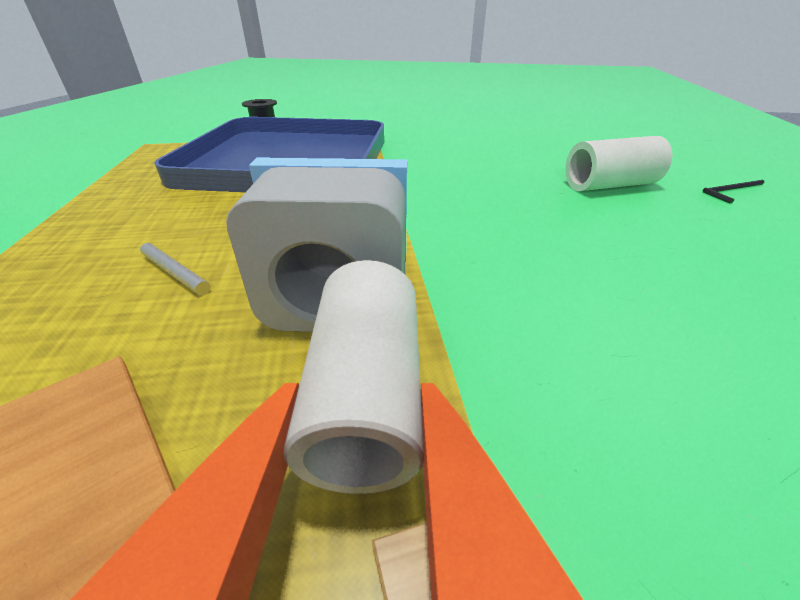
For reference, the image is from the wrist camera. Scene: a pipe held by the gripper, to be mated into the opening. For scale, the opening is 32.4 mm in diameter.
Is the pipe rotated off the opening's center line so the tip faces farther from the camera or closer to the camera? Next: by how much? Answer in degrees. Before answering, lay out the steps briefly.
If it were straight, the pipe would be seen about 38° from end-on
It's seen about 40° from end-on
Its rear end leans 40 - 38 = 2° farther from the camera, so its tip points closer to the camera
=> 2 degrees closer
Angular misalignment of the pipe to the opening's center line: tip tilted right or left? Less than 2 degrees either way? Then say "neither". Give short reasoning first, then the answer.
Tip at (369, 299)
50 mm back along its center line: (357, 427)
If it were straight, that would be at (348, 423)
The difference has a component of 9.5 px right
At about 4.05 px/mm, that's 9.5 / 4.05 = 2.3 mm
Its rear end leans asin(2.3 / 50) = 3° that way, so its tip points left
=> left
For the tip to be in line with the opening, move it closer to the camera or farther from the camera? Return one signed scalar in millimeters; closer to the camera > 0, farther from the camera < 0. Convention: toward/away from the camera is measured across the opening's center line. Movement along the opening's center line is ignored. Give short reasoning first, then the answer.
Tip at (369, 299), opening at (318, 285)
Gap along the axis ≈ 8.0 mm
Pushed straight in, it lands at (371, 285)
Its miss has a component of 13.1 px closer to the camera
Scale that way ≈ 2.2 px/mm
Offset = 13.1 / 2.2 = 6.0 mm
=> -6.0
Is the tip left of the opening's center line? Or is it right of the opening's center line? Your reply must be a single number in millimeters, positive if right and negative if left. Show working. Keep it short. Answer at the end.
Tip at (369, 299), opening at (318, 285)
Gap along the axis ≈ 8.0 mm
Pushed straight in, it lands at (371, 285)
Its miss has a component of 52.2 px right
Scale that way ≈ 2.78 px/mm
Offset = 52.2 / 2.78 = 18.8 mm
=> 18.8
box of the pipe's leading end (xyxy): [322, 260, 415, 332]
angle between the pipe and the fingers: 12 degrees
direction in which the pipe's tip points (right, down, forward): [0.00, -0.64, 0.77]
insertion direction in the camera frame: [0.04, -0.61, 0.79]
